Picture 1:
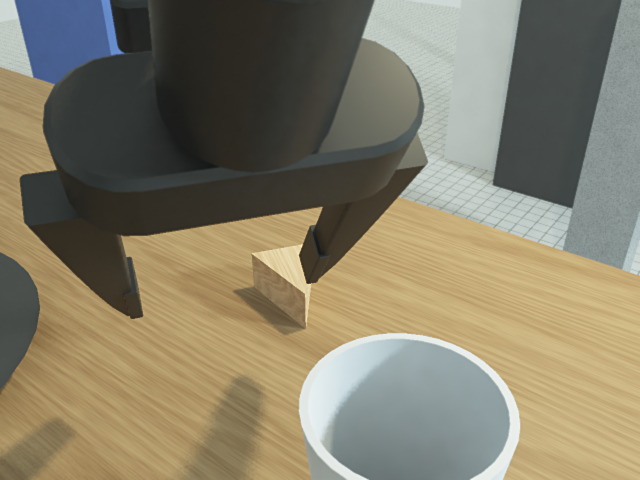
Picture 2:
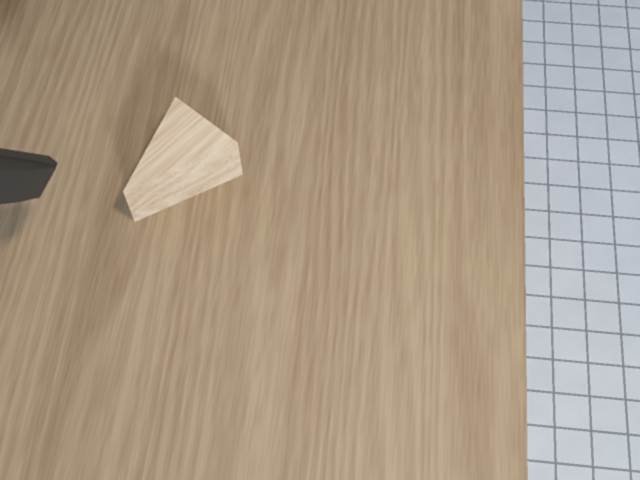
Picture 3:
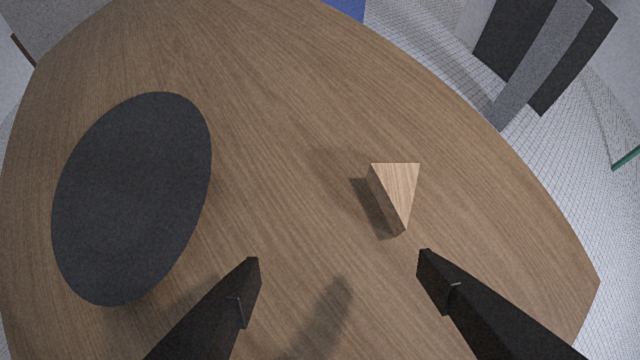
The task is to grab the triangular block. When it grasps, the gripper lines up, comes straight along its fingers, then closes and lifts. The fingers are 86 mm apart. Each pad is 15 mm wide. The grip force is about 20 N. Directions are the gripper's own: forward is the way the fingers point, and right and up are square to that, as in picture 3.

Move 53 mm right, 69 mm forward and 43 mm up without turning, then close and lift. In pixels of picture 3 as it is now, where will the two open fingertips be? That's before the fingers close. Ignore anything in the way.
[344, 169] and [447, 167]

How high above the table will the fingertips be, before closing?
36 mm

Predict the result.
A finger catches its edge, and pushes it aside.
